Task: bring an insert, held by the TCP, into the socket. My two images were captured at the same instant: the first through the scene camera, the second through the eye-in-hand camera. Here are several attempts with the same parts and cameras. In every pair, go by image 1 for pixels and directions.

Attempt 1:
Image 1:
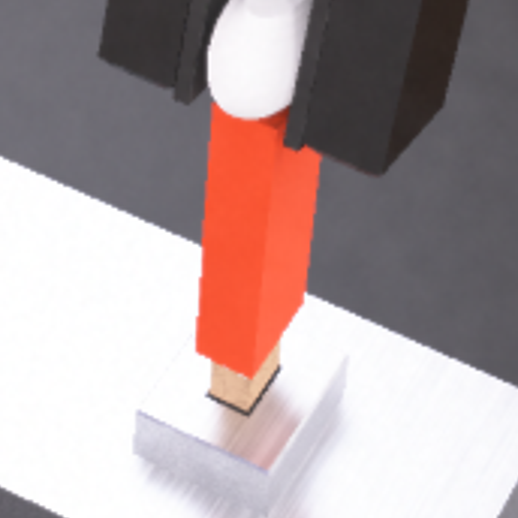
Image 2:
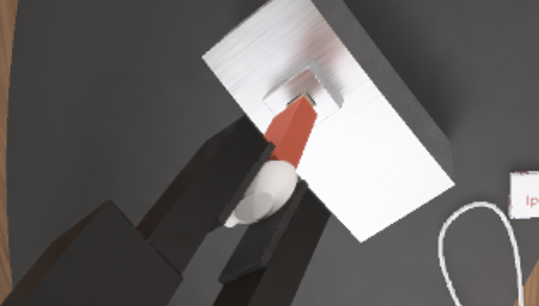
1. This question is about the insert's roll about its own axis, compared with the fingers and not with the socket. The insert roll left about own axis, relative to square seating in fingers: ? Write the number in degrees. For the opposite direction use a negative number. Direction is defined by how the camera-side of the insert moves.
0
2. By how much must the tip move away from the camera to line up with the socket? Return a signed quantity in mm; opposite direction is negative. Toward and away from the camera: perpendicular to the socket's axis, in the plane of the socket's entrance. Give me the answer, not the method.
0.0
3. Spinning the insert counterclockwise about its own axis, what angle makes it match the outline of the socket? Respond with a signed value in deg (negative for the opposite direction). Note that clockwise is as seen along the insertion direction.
0
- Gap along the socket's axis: 0.1 mm

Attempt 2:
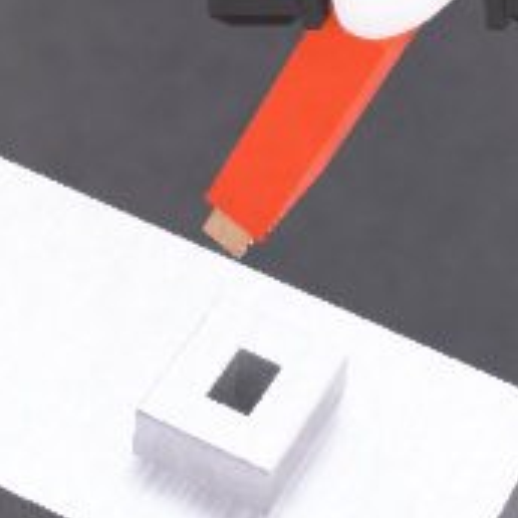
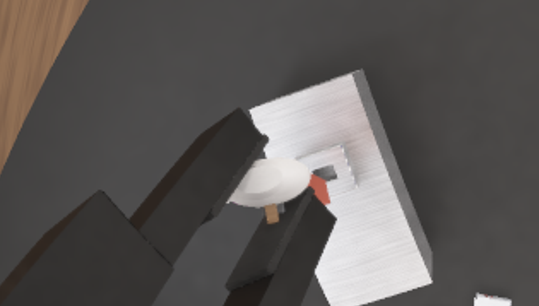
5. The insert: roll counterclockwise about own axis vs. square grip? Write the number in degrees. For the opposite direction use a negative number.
-27
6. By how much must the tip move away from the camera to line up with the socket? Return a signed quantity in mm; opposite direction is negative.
-0.1
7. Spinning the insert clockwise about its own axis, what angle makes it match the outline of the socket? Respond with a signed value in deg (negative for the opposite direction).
-5
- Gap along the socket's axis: 27.6 mm

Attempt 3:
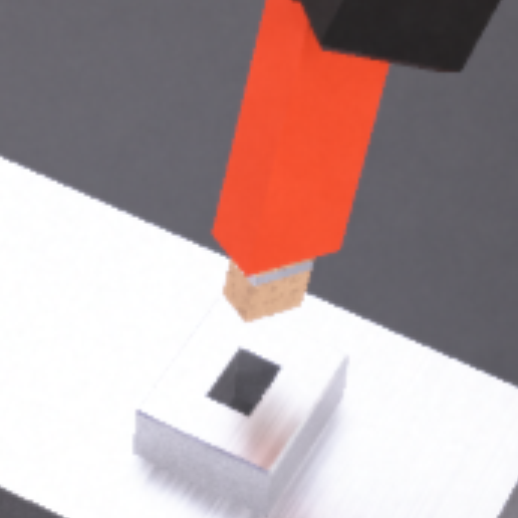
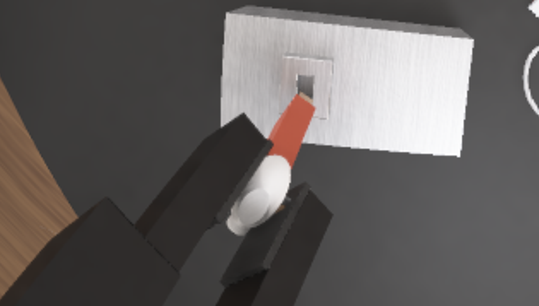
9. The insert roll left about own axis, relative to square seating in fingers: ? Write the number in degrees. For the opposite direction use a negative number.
-17
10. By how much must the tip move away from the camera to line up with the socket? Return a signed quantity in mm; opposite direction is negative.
-3.1
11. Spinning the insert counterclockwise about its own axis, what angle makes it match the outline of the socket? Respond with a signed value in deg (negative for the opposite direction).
31
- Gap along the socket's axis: 11.0 mm

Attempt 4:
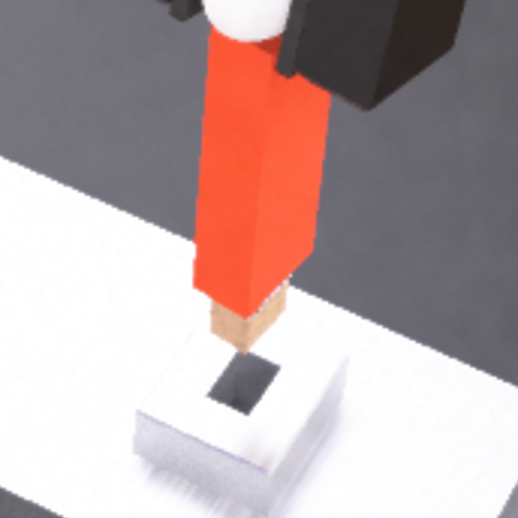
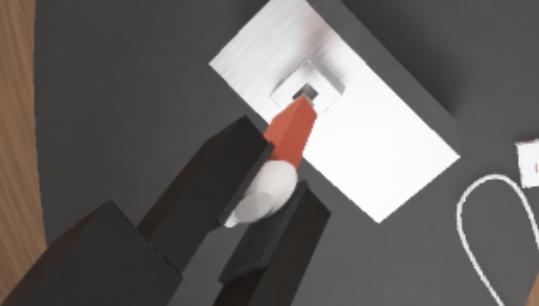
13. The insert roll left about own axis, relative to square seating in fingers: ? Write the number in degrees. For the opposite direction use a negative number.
0
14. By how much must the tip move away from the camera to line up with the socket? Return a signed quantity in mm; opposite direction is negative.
2.5
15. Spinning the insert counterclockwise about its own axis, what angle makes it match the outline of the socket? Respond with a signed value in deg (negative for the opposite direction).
7
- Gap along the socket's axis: 13.4 mm

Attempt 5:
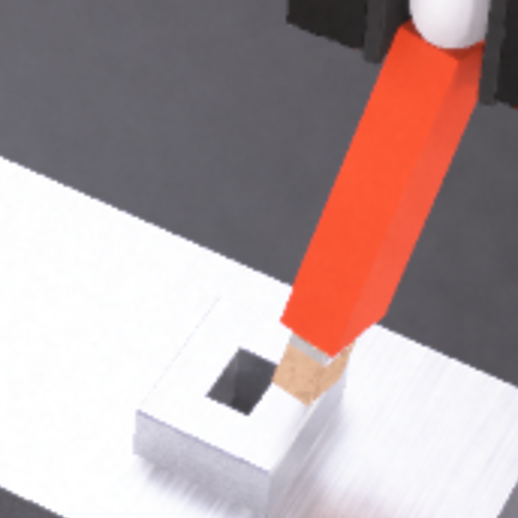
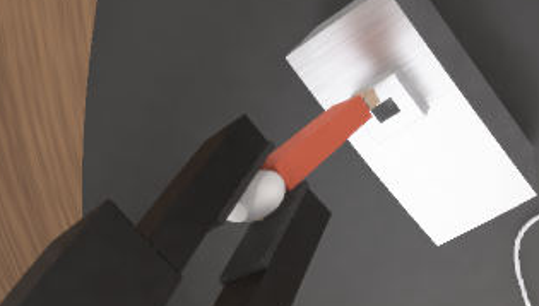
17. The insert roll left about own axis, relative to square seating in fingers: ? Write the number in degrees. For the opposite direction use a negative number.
3
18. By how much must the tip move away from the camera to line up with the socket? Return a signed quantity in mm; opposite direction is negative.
3.4
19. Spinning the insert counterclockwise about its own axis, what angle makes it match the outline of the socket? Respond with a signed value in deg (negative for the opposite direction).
6
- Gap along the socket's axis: 5.2 mm
